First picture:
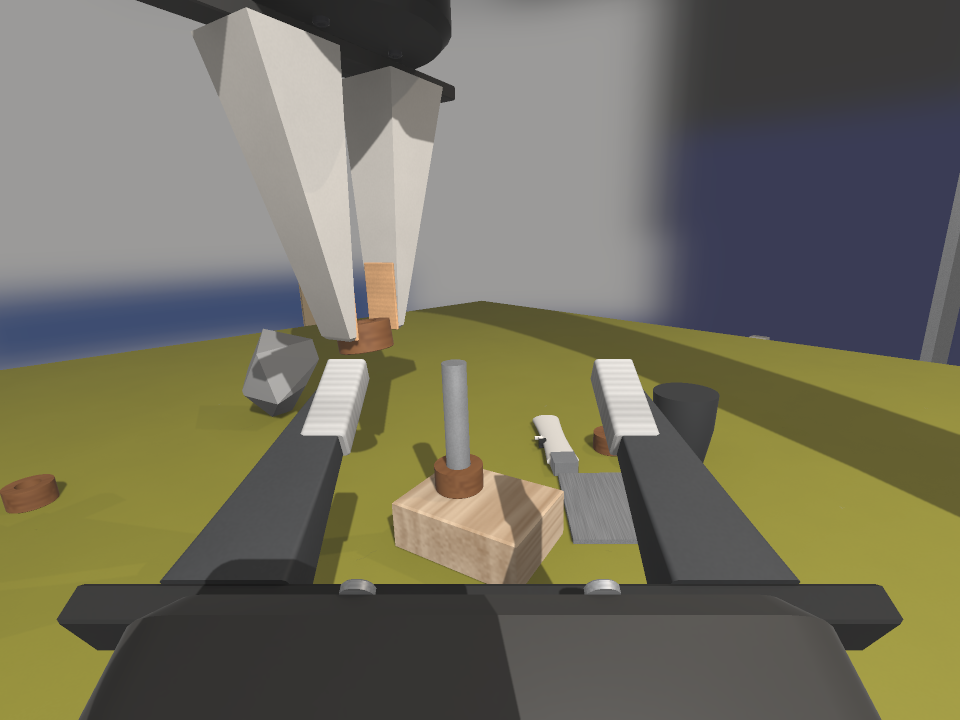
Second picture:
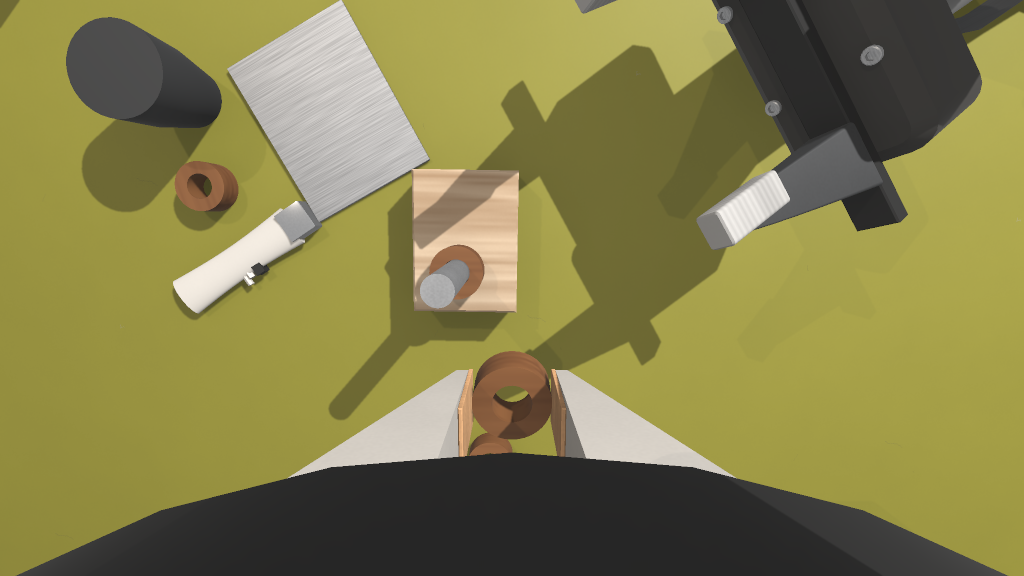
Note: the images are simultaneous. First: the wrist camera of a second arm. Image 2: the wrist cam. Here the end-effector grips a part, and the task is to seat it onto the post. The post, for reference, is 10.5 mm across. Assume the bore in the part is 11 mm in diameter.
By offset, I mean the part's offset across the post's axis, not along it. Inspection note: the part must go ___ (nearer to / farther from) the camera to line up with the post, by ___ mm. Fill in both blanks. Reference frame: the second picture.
Nearer to, 18.2 mm

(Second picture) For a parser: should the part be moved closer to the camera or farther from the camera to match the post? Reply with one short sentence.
It should be moved closer to the camera.

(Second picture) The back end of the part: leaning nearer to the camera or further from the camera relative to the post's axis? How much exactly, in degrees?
6.4 deg further

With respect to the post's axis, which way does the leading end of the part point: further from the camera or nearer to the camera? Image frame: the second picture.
nearer
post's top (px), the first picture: (453, 362)
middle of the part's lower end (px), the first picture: (367, 349)
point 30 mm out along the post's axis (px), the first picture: (450, 290)
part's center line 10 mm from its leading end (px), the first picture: (362, 324)
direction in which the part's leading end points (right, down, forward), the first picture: [0.13, 0.97, 0.19]
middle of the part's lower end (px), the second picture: (512, 384)
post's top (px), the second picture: (437, 291)
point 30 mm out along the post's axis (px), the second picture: (416, 311)
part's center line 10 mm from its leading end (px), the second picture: (511, 402)
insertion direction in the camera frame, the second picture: [0.00, -0.15, 0.99]
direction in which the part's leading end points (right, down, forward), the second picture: [0.00, -0.26, 0.96]
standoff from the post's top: 8.3 mm
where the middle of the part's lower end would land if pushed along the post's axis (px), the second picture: (512, 375)
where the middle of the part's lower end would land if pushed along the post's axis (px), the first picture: (368, 368)

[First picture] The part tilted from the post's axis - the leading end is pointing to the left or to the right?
right
